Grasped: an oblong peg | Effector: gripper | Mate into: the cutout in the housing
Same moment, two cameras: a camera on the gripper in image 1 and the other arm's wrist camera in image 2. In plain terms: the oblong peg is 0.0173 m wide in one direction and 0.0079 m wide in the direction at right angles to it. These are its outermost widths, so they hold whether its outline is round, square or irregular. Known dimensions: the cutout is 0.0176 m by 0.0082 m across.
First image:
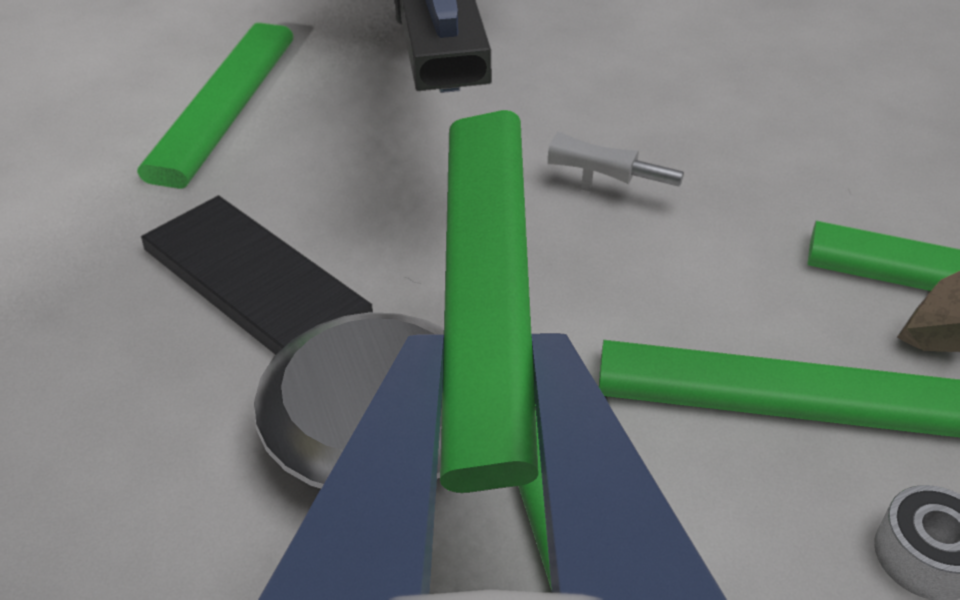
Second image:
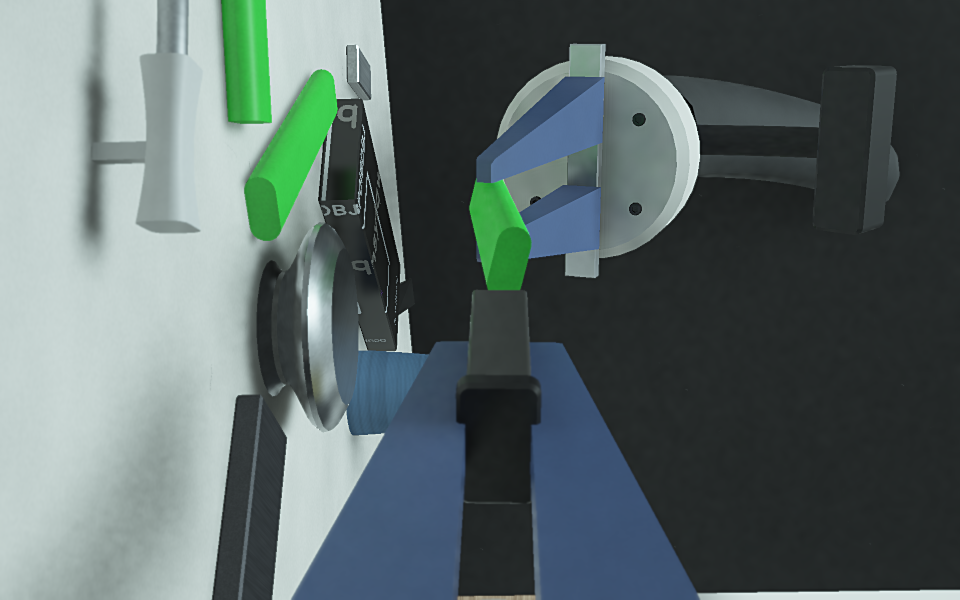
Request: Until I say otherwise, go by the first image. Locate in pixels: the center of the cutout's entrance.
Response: (453, 70)

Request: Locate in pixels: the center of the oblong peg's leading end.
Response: (484, 127)

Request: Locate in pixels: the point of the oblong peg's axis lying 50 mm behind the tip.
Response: (486, 283)

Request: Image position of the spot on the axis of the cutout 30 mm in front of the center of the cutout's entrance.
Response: (470, 136)

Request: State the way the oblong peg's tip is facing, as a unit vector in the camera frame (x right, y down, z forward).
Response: [-0.01, -0.74, 0.67]

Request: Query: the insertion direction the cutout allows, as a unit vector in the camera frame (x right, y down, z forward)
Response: [-0.15, -0.68, 0.72]

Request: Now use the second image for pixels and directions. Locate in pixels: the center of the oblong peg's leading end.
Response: (509, 263)

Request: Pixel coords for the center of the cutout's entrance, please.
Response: (499, 335)

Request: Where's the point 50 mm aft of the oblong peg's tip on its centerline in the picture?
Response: (494, 221)

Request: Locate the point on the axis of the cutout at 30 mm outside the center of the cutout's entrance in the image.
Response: (499, 277)

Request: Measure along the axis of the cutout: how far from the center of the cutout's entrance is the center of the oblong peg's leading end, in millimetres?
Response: 30 mm

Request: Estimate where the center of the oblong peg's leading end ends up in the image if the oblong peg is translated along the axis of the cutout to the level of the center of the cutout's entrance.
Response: (509, 319)

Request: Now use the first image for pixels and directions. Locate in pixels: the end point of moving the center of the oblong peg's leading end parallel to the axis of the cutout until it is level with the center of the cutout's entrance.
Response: (466, 62)

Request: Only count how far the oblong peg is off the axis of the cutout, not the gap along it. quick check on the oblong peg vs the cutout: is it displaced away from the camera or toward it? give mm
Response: toward the camera, 1 mm

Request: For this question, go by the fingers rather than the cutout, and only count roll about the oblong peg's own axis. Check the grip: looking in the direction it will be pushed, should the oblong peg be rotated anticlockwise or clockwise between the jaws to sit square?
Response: It should be rotated clockwise between the jaws.

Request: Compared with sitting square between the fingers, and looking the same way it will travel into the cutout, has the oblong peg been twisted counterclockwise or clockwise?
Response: counterclockwise

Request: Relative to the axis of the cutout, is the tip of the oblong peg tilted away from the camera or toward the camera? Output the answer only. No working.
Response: toward

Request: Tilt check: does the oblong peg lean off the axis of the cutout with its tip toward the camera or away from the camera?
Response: toward

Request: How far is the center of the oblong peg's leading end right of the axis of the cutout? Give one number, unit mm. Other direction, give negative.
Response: 4

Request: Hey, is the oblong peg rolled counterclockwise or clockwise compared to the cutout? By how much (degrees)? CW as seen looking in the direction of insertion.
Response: counterclockwise, 14°

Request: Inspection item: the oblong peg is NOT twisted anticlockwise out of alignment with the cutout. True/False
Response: False

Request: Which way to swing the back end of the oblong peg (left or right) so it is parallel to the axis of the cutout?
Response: right

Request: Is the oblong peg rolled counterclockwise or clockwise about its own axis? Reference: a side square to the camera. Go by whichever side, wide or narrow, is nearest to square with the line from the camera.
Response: counterclockwise

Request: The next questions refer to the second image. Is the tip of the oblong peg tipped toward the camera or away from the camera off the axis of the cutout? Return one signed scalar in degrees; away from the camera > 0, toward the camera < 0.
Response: -8

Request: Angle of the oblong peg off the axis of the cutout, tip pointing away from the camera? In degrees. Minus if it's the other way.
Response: -8
